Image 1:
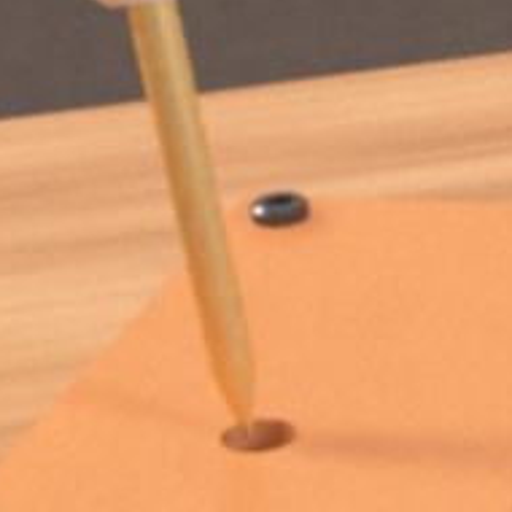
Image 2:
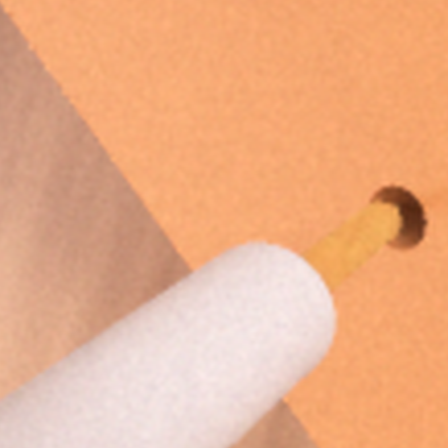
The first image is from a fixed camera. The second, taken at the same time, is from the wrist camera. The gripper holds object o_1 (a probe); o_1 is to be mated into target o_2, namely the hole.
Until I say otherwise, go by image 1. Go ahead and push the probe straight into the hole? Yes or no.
No. Tilt the probe's back end 7° right and 10° toward the camera, pivoting on its tip. Then slide it straight in.
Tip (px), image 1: (248, 436)
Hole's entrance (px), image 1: (259, 435)
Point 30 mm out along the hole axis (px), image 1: (222, 70)
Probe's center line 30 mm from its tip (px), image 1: (164, 61)
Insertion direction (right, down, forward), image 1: [0.07, 0.96, 0.27]
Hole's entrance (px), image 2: (397, 218)
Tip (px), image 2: (396, 209)
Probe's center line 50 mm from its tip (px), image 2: (206, 361)
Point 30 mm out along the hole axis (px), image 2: (223, 296)
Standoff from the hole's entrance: 0.2 mm
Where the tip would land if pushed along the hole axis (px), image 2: (397, 208)
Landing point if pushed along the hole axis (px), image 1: (248, 438)
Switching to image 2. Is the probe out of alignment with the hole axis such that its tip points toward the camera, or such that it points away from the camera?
Away
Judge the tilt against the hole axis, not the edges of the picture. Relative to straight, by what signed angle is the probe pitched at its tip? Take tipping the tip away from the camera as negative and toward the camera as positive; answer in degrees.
-11°
